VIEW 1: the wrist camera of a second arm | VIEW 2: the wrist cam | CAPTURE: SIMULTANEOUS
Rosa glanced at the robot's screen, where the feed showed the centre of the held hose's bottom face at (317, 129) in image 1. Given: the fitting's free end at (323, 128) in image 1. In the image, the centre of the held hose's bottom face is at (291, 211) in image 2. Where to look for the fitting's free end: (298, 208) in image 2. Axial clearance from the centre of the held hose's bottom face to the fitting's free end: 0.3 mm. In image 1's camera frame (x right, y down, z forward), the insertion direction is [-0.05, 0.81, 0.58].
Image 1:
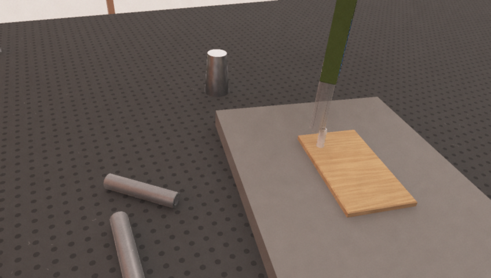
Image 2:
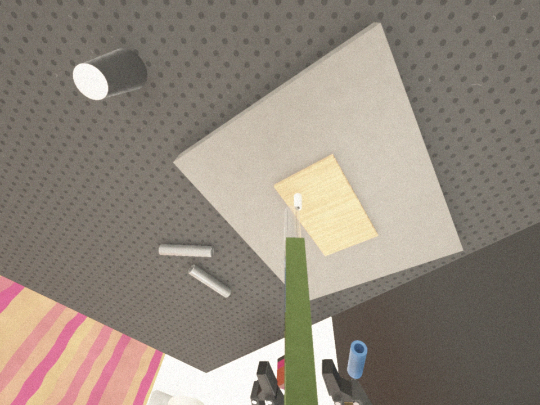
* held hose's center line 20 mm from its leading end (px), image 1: (322, 102)
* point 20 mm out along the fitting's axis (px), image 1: (329, 102)
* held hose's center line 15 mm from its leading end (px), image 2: (292, 225)
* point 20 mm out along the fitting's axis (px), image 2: (298, 227)
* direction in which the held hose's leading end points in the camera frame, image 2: [0.05, -0.54, 0.84]
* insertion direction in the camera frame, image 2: [0.07, -0.57, 0.82]
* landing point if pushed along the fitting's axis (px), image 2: (291, 211)
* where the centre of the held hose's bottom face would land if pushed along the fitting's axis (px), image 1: (316, 129)
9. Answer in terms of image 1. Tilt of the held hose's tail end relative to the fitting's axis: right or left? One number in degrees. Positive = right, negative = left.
1
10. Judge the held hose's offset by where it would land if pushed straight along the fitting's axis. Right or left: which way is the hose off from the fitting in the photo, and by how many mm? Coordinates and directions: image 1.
Left, 4.1 mm
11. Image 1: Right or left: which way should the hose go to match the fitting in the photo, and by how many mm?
Right, 4.1 mm
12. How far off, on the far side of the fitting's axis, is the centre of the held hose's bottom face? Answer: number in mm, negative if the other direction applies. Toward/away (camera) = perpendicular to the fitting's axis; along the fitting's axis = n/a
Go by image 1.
-2.4
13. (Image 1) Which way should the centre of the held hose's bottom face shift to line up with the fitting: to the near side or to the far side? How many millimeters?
2.4 mm to the far side
